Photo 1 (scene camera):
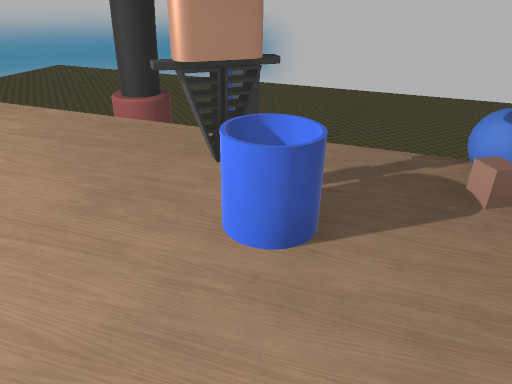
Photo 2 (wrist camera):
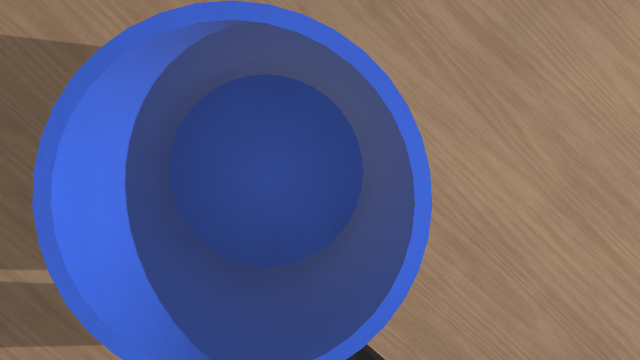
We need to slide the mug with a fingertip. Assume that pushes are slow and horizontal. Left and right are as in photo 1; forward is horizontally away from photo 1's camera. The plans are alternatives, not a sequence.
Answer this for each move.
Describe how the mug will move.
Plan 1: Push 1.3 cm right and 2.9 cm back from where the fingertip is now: It slides, and turns counterclockwise by about 5° (seen from above).
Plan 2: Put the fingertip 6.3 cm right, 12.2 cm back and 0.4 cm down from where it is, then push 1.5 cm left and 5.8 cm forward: It slides along with almost no turn.
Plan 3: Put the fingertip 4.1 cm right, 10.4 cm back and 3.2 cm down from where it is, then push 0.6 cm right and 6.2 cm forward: It slides, and turns counterclockwise by about 25° (seen from above).
